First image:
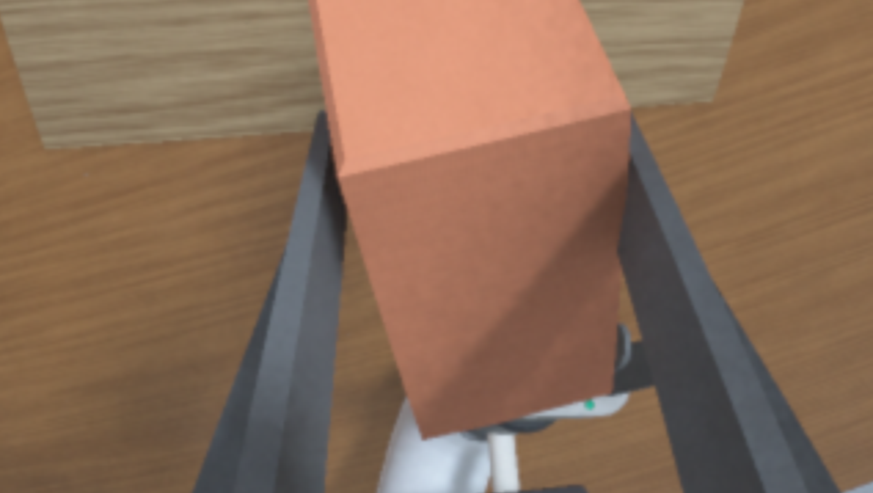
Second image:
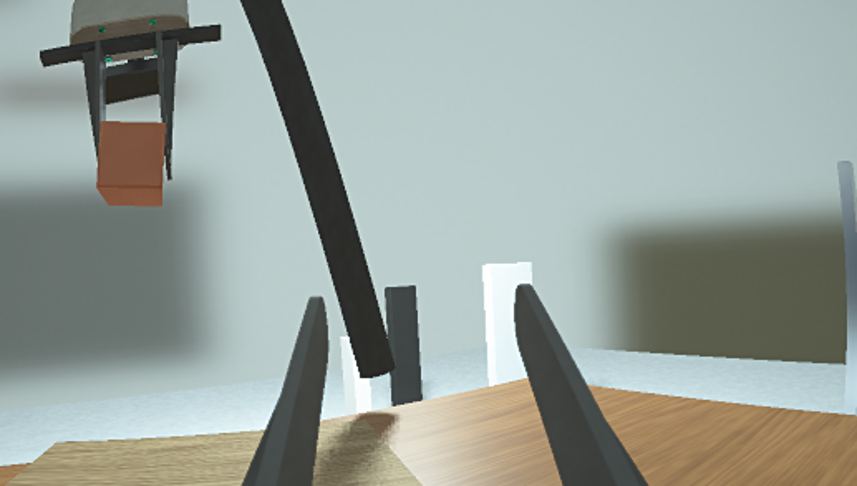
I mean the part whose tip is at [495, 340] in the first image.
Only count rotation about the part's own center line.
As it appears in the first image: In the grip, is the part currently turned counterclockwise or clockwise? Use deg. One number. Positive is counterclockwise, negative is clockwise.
9
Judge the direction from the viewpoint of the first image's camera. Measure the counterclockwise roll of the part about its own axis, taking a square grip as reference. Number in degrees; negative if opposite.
9
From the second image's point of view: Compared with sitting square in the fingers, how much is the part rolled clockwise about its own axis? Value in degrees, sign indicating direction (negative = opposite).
9
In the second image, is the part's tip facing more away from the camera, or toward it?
toward
